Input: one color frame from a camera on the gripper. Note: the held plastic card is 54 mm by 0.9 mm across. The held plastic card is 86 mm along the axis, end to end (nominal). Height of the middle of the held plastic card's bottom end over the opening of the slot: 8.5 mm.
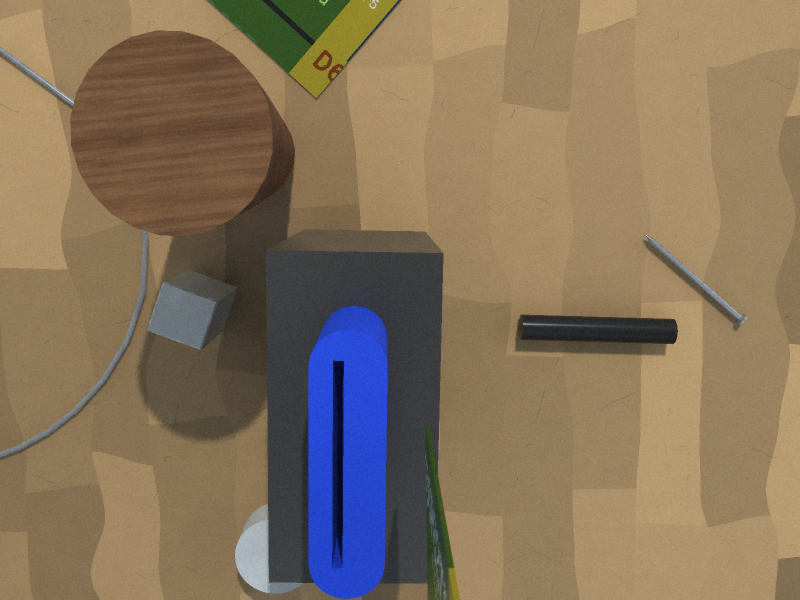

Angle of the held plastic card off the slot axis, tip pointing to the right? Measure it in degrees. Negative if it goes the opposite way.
0.0

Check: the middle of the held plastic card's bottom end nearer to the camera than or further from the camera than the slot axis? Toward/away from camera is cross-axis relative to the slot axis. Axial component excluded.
further

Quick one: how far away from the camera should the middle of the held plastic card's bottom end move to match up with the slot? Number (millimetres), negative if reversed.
-12.9

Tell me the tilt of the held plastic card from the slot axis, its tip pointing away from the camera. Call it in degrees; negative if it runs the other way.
0.0

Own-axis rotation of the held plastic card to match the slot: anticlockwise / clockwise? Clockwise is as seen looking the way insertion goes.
clockwise

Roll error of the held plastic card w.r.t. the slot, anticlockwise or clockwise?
anticlockwise

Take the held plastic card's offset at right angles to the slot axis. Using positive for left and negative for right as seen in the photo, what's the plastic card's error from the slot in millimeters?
-23.1 mm

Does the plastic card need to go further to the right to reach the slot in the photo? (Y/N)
N

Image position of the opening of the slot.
(337,466)

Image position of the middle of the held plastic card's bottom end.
(428,529)

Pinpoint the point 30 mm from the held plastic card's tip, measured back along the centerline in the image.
(436,593)

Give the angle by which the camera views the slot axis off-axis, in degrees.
21.1°

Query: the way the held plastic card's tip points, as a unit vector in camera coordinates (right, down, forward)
[-0.02, -0.15, 0.99]

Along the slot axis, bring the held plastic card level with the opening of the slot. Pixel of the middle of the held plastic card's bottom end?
(426,515)

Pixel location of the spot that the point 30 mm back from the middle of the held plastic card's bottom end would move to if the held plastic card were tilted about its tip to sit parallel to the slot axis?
(436,593)

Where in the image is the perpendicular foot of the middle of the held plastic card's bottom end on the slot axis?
(335,479)
